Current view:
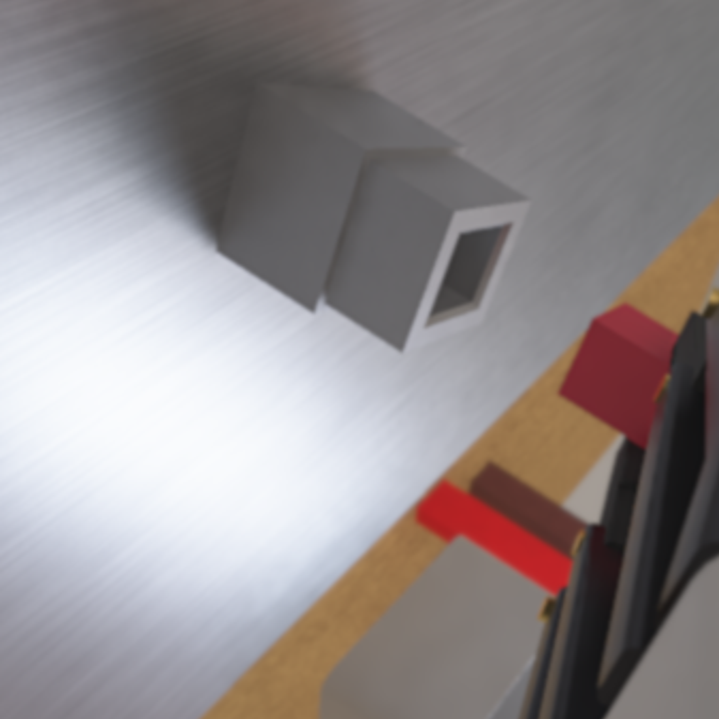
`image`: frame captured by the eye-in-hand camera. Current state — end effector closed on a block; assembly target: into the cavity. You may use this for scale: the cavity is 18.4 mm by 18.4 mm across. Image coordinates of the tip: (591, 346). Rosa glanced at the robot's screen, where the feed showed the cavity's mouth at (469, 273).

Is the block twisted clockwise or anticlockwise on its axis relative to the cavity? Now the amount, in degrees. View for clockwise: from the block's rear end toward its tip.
0°
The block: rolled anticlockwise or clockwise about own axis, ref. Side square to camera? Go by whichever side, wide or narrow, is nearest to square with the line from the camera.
anticlockwise
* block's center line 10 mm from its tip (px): (634, 373)
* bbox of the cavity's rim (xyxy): [428, 227, 508, 322]
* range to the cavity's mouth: 17.9 cm
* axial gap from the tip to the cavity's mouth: 28.6 mm
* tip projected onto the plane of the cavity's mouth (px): (471, 272)
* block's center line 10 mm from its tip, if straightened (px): (634, 373)
